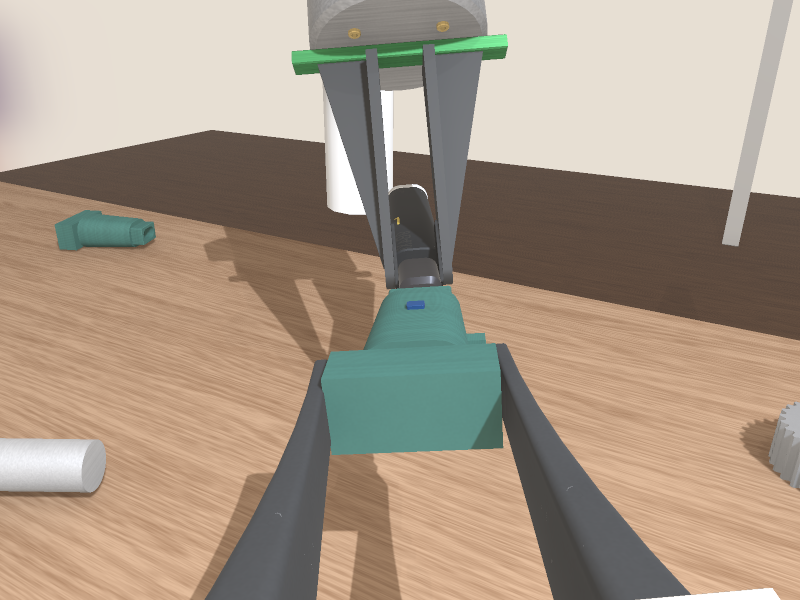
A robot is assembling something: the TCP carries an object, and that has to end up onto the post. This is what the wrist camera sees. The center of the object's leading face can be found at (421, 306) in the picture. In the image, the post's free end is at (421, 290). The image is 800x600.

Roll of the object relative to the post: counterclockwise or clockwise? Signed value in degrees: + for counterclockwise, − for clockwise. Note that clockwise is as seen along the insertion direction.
1

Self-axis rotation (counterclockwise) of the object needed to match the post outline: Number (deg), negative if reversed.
-1

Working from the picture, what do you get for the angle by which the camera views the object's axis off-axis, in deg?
22 deg

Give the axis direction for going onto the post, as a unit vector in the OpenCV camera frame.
[-0.03, -0.37, 0.93]

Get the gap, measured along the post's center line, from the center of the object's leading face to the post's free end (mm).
18.7 mm

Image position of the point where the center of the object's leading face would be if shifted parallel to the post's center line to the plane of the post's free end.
(418, 285)

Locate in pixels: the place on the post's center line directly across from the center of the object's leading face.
(424, 311)

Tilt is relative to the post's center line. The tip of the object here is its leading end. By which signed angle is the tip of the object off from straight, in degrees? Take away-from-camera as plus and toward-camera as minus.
+2°

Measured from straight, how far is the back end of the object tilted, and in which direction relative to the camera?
2°, toward the camera

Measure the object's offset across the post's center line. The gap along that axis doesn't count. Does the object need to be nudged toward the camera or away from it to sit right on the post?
Away from it

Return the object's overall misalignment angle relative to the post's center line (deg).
5 deg
